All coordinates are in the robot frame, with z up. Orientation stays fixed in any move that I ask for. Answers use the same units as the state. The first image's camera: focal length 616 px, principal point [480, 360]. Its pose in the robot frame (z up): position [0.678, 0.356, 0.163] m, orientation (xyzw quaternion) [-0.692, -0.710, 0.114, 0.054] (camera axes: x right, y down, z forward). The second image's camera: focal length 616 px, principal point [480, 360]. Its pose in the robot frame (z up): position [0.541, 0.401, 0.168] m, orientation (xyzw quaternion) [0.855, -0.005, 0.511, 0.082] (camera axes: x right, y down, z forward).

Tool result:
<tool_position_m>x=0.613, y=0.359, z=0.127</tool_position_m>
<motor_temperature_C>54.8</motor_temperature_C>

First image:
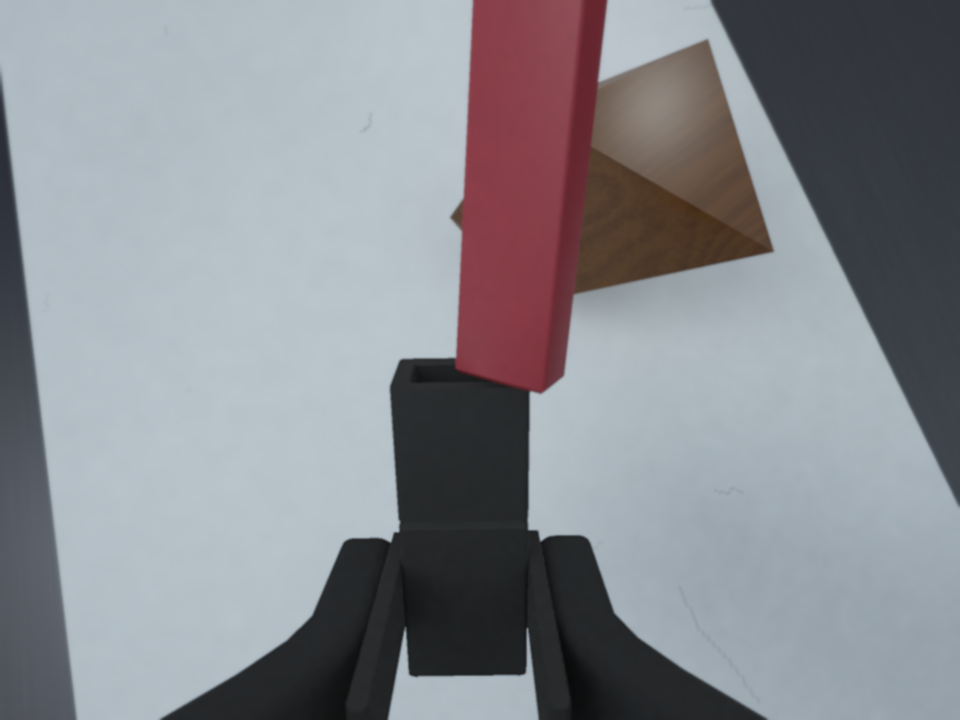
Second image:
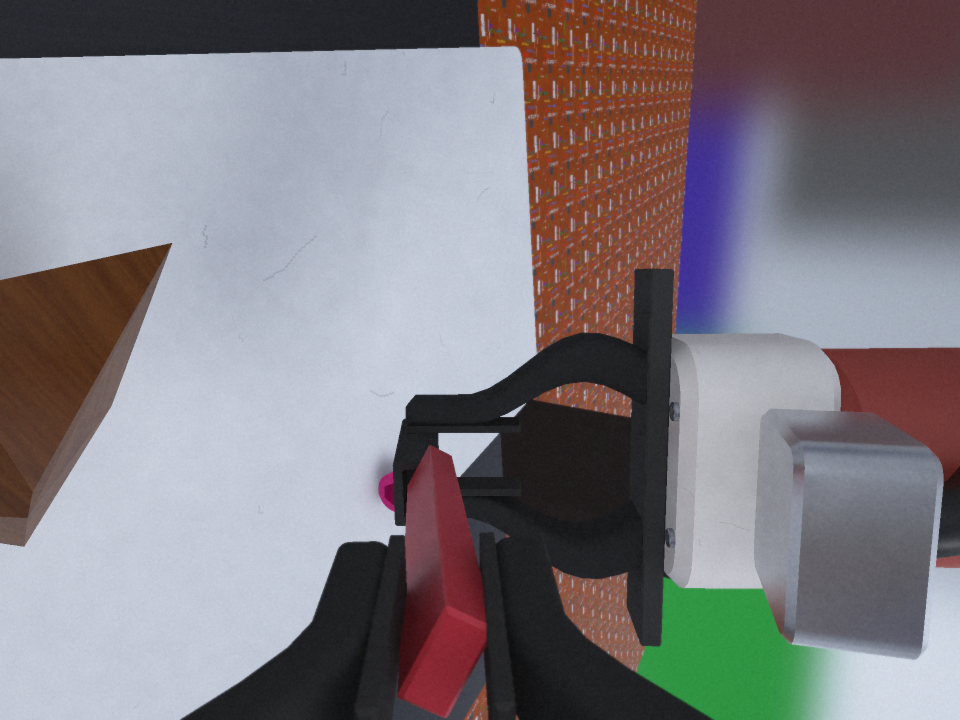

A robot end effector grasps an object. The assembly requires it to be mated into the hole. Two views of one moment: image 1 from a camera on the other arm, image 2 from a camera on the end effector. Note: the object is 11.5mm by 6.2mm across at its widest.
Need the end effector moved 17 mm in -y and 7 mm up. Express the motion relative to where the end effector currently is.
x=0.000, y=-0.017, z=0.007

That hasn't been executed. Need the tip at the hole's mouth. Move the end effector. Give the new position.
x=0.612, y=0.353, z=0.124
